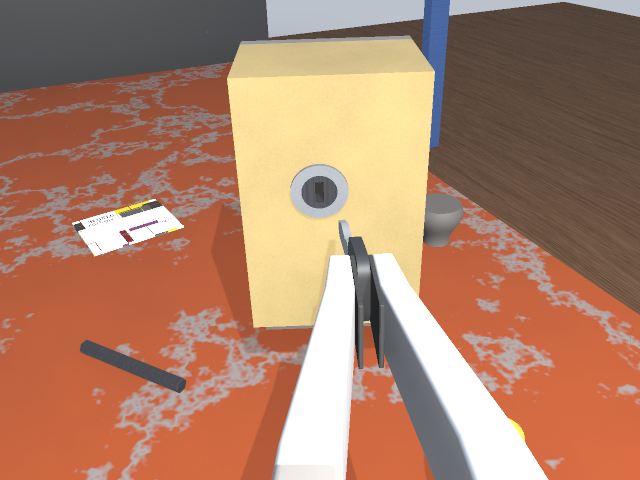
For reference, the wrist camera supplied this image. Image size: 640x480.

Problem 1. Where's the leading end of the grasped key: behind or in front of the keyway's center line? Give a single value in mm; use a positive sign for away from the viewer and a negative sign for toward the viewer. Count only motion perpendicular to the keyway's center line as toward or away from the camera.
8
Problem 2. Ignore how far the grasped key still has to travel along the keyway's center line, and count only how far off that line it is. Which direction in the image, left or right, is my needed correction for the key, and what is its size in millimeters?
Left, 7 mm
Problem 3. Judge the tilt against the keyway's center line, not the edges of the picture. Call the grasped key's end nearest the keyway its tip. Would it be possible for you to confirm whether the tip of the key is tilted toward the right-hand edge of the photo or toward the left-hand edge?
It is tilted toward the left-hand edge.
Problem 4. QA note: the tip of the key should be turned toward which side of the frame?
Right
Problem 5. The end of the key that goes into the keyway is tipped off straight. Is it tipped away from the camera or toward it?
away
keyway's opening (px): (319, 192)
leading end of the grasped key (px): (341, 222)
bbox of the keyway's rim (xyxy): [314, 182, 324, 202]
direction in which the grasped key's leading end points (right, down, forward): [-0.09, -0.41, 0.91]
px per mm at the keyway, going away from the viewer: 2.3
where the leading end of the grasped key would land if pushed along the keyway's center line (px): (340, 208)
